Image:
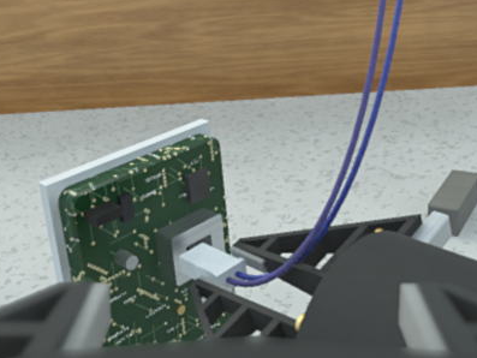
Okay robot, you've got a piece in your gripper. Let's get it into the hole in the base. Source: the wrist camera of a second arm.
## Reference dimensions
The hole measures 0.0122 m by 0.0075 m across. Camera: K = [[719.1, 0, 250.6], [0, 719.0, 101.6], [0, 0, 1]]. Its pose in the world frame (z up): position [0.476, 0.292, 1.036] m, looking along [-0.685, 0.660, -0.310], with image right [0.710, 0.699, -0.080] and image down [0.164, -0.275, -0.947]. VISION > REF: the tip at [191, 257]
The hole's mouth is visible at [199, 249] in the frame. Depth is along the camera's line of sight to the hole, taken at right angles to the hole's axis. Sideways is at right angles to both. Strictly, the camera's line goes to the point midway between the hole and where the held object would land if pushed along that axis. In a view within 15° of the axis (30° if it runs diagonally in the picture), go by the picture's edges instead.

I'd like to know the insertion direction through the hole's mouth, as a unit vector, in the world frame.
[-1.00, 0.00, 0.00]
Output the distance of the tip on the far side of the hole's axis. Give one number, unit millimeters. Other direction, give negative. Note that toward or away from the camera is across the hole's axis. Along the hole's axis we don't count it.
-7.7
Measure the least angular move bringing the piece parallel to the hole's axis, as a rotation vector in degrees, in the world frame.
[0, 0, 0]
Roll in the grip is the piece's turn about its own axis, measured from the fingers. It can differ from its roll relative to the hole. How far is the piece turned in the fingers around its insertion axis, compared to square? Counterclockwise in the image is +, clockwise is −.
-14°
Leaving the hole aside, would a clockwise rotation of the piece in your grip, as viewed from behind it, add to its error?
Yes
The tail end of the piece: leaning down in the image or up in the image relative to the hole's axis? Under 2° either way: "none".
none
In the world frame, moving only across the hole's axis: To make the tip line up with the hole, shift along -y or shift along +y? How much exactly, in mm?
8.1 mm +y
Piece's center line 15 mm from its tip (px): [221, 271]
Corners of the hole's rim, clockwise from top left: [185, 247], [211, 233], [213, 251], [188, 265]
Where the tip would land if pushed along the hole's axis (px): [181, 252]
